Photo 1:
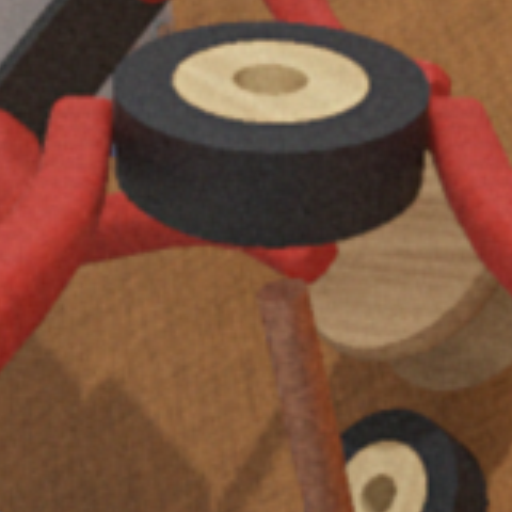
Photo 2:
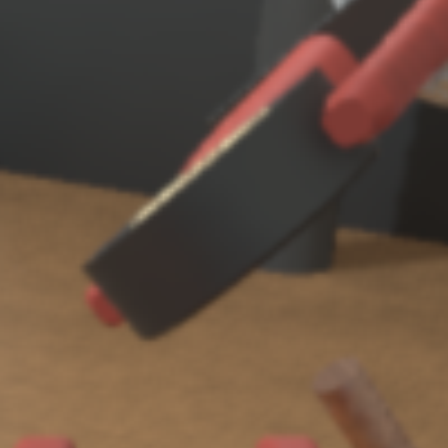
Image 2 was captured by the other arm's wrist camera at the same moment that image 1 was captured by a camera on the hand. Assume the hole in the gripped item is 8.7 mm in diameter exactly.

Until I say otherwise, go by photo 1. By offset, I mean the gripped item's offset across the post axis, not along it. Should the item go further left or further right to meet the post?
left
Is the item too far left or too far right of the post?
right
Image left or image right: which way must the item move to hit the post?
Image left
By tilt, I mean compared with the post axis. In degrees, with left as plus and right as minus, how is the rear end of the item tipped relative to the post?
-12°
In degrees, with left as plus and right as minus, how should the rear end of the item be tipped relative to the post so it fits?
+12°
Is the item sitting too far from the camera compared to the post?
No
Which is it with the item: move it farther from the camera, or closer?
Move it farther from the camera, 4.6 mm.
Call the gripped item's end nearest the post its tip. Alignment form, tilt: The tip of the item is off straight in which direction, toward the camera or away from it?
The tip is off straight by 9° away from the camera.
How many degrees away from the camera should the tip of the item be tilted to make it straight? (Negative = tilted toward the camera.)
-9°
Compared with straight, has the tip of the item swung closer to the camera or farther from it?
farther
